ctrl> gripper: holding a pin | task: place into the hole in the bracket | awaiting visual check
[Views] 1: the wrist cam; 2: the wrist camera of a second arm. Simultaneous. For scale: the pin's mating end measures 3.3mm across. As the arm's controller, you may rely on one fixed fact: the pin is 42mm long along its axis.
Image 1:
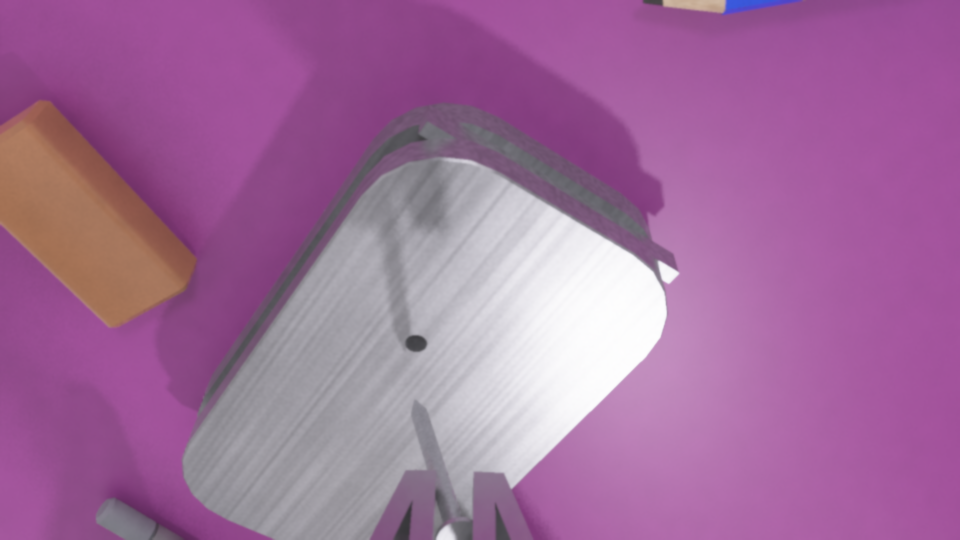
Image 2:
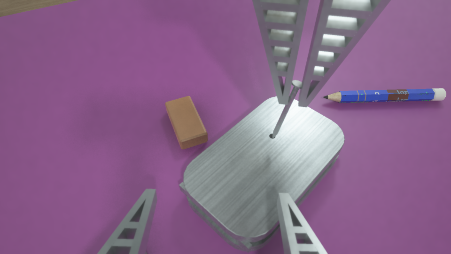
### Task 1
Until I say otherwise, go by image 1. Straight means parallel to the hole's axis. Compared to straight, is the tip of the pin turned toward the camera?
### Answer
No

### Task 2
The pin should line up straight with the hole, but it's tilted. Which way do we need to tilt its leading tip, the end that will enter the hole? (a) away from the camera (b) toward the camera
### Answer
b

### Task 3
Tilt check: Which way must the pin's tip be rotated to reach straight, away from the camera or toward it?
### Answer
The tip must be rotated 13° toward the camera.

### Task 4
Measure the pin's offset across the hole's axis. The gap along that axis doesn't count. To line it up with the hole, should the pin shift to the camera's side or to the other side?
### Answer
the camera's side

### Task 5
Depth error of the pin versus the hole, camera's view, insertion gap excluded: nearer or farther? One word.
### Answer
farther

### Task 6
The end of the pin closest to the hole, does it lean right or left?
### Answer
It leans left.

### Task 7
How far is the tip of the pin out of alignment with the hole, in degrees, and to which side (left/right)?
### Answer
12 degrees, left

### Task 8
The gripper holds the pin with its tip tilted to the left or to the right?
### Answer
The tip is tilted to the left.

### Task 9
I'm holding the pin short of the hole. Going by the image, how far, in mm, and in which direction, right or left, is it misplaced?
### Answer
1 mm, right

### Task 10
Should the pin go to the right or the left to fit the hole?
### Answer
It should go to the left.

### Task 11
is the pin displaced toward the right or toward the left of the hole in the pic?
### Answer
toward the right
